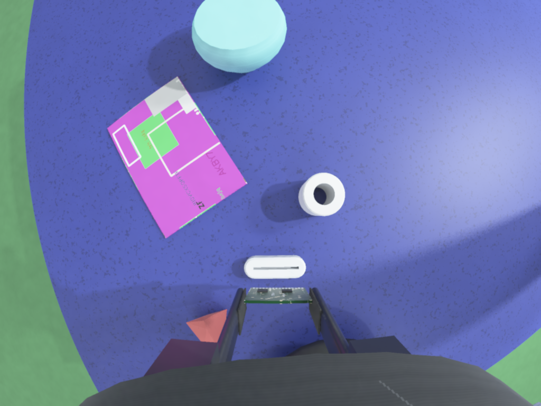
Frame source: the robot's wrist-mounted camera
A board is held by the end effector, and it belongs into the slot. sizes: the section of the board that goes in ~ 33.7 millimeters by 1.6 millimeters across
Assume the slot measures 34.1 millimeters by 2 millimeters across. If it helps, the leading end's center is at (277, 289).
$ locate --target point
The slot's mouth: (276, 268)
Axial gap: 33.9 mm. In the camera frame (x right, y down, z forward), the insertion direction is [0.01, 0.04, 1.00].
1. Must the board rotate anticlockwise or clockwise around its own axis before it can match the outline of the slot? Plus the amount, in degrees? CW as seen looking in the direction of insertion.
0.7° anticlockwise

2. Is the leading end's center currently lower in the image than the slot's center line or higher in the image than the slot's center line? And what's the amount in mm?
6.9 mm lower

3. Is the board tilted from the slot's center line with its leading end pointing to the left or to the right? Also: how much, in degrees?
0.8° right

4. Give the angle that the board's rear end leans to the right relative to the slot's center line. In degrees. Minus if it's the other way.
-0.8

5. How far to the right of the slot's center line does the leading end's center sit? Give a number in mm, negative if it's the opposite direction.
0.6

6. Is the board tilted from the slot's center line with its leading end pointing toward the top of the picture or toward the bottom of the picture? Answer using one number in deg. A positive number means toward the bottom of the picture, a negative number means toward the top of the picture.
5.4

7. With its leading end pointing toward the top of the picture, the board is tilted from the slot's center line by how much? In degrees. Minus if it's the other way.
-5.4
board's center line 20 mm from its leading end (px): (277, 294)
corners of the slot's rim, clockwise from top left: (253, 267), (299, 266), (299, 269), (253, 269)
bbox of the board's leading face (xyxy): [250, 287, 304, 290]
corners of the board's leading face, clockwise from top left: (250, 287), (304, 287), (304, 290), (250, 290)
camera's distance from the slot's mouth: 21.3 cm
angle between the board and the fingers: 7.8°
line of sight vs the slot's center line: 10.8°
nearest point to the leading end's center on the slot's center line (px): (276, 278)
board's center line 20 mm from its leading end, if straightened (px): (278, 298)
